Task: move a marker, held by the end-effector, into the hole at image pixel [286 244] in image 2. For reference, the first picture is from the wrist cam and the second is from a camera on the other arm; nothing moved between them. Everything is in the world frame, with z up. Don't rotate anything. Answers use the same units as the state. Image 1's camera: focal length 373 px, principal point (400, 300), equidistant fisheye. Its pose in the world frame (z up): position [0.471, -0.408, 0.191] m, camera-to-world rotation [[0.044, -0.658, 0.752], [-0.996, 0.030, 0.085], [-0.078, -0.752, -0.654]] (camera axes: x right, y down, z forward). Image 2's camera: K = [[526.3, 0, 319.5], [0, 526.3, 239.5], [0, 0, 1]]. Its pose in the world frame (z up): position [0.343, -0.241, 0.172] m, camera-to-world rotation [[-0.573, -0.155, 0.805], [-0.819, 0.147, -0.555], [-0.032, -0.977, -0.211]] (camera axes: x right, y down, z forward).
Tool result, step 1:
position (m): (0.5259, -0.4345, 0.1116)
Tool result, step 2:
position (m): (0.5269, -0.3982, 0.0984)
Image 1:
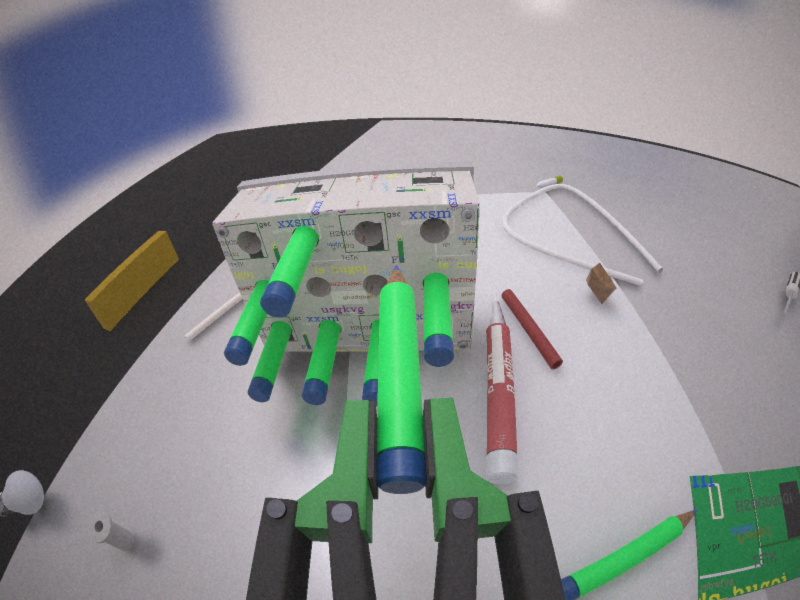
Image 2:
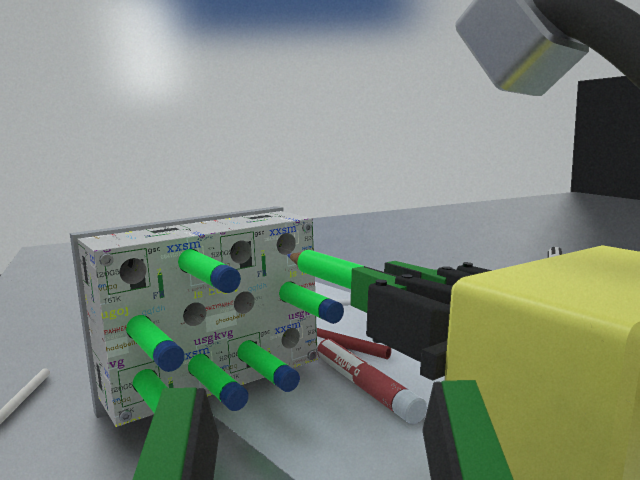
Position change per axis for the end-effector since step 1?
(0.0010, 0.0363, -0.0132)
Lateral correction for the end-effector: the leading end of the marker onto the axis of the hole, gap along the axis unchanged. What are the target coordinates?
(0.5269, -0.4150, 0.0975)
